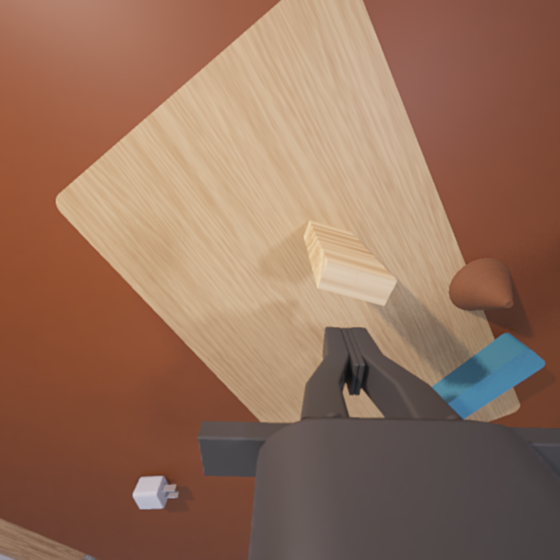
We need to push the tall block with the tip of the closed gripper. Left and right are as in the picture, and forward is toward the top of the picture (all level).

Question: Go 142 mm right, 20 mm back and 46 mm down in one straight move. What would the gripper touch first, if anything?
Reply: Nothing
